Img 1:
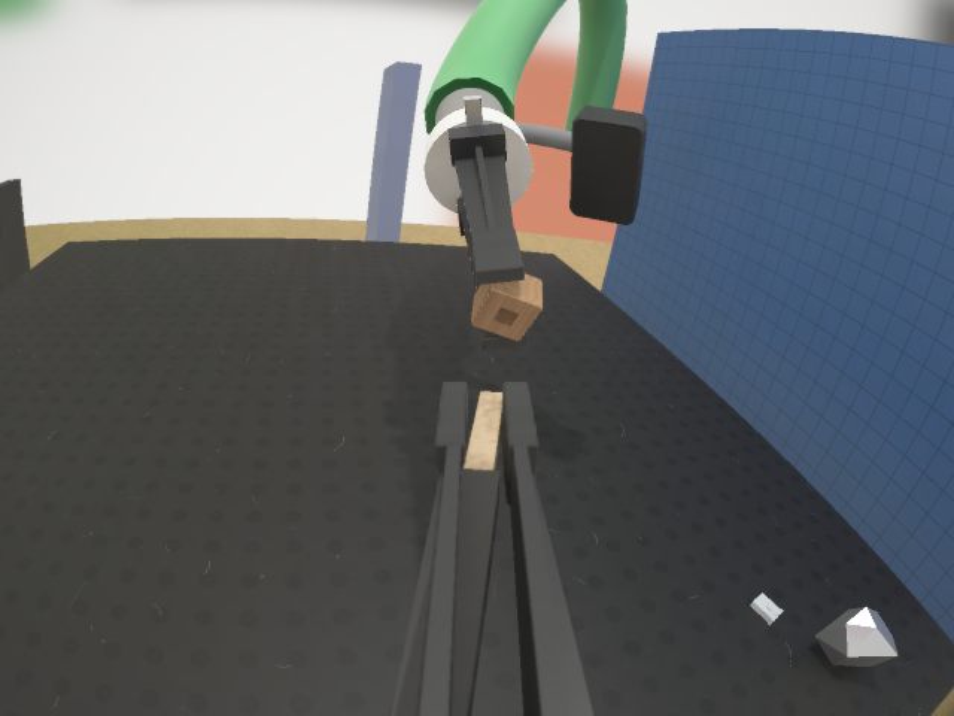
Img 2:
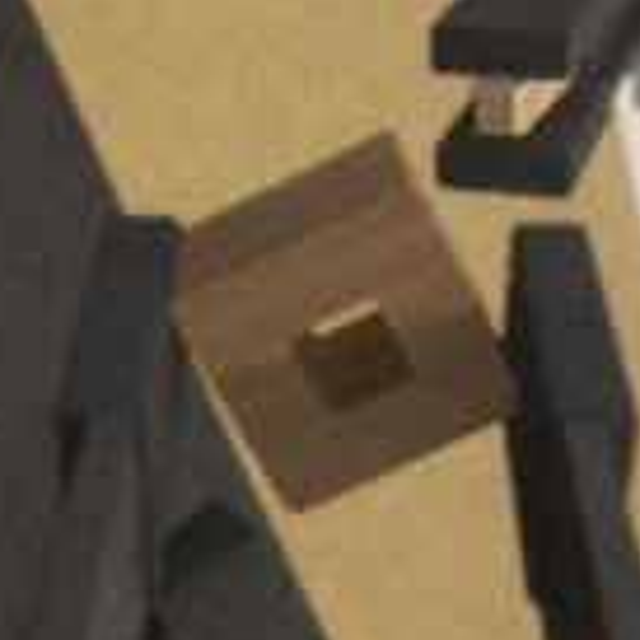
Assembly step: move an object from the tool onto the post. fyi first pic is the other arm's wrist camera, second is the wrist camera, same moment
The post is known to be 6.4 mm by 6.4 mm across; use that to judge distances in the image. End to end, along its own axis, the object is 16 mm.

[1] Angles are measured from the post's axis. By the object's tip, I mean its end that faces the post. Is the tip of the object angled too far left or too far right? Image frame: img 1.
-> Too far right
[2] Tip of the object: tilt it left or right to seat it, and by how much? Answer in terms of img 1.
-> Left by 4°
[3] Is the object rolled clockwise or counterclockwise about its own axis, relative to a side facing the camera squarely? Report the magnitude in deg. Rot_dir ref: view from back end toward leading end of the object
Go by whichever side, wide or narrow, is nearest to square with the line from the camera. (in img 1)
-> counterclockwise, 22°
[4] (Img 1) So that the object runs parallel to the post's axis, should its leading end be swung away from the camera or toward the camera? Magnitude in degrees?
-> toward, 24°
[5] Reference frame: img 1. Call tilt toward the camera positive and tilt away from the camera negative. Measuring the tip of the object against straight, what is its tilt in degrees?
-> -24°
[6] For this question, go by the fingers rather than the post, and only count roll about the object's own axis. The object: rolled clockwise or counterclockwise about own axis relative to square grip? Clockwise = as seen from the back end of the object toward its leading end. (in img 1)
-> counterclockwise
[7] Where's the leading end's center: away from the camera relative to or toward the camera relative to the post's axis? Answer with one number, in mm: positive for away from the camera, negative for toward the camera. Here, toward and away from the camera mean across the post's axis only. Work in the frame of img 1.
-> -1.5
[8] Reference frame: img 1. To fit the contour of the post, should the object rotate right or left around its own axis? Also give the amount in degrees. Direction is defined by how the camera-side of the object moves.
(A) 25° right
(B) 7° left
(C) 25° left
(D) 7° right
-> C
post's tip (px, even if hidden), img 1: (492, 400)
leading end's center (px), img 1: (505, 317)
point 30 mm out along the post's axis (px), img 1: (500, 354)
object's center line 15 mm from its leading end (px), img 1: (507, 290)
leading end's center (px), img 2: (337, 282)
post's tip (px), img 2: (494, 110)
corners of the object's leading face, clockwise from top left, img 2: (171, 234), (394, 124), (496, 328), (283, 429)
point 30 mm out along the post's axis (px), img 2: (422, 182)
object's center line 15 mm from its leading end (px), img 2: (350, 355)
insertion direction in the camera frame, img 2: [0.36, -0.27, 0.89]
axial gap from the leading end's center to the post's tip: 59.7 mm
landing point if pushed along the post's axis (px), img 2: (506, 111)
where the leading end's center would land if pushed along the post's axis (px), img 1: (492, 396)
